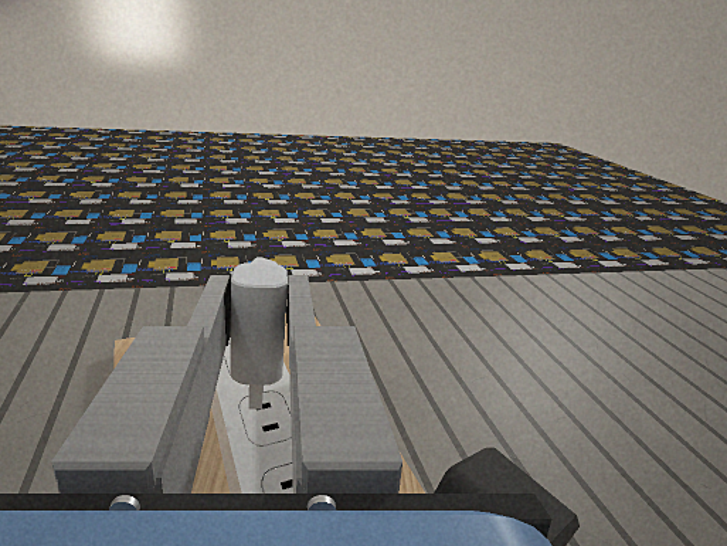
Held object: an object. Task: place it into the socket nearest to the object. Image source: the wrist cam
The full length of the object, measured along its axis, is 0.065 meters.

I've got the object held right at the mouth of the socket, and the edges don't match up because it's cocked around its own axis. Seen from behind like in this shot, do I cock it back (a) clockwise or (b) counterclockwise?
b
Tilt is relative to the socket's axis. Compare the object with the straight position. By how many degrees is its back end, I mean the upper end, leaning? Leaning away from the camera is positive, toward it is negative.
+12.4°
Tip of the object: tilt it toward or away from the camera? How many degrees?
Away, 12.4°
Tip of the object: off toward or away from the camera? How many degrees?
Toward, 12.4°
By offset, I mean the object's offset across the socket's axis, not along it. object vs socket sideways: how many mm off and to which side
5.7 mm, left
